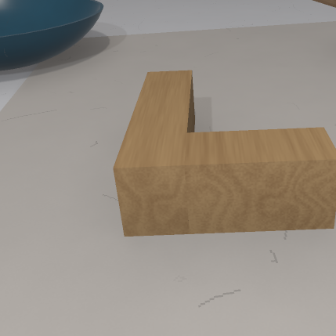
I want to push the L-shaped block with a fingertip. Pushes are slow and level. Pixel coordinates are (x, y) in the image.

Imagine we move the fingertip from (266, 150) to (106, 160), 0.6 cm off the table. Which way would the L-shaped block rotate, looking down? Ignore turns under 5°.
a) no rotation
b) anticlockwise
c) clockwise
b

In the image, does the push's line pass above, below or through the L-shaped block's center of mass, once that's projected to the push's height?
Above it

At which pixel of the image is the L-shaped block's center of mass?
(193, 150)

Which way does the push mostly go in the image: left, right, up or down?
left
